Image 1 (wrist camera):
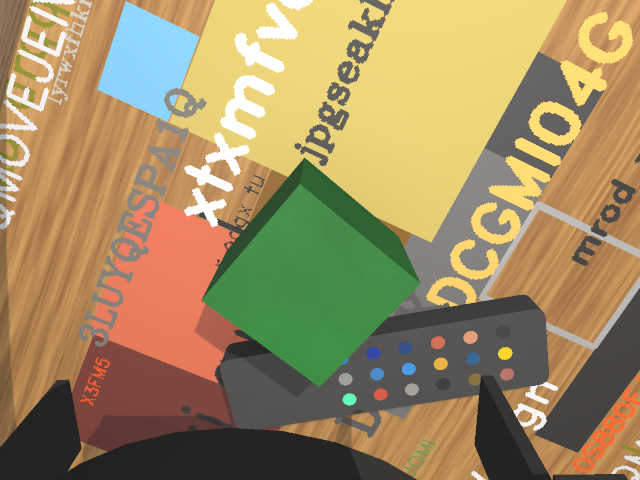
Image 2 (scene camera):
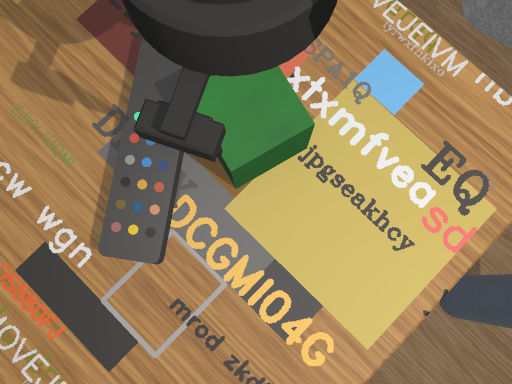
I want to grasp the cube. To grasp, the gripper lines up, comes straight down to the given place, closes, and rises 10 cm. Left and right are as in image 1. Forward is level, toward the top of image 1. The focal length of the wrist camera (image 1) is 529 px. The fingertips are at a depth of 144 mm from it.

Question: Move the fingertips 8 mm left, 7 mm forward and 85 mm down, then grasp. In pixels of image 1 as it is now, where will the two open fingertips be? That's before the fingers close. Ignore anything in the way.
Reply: [143, 273] and [401, 271]

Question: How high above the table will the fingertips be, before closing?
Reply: 41 mm

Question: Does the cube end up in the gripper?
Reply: No

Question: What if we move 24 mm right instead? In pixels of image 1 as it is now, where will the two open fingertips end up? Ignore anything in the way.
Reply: [165, 413] and [565, 409]

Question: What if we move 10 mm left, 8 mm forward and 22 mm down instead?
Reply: [72, 345] and [426, 341]
